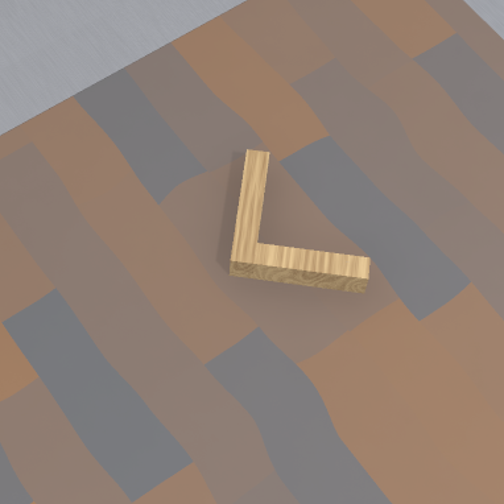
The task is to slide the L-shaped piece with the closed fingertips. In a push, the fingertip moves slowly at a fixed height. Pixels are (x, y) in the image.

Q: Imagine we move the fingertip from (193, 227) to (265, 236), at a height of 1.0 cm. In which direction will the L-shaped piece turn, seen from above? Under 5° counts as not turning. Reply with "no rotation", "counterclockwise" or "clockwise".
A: no rotation
